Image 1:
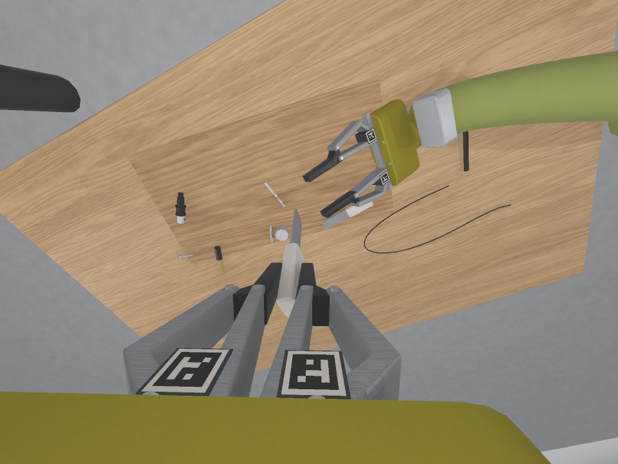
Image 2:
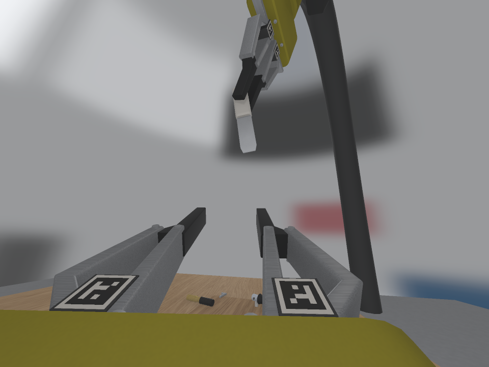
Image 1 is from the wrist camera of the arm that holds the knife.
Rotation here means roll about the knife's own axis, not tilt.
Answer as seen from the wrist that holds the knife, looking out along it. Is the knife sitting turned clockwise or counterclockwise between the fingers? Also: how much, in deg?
16° counterclockwise

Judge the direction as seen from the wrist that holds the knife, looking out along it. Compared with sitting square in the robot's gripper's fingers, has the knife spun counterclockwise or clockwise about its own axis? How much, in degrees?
16° counterclockwise

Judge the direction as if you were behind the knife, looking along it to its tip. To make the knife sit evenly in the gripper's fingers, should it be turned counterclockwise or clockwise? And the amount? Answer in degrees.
16° clockwise

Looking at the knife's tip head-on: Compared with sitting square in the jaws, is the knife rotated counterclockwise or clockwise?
Clockwise
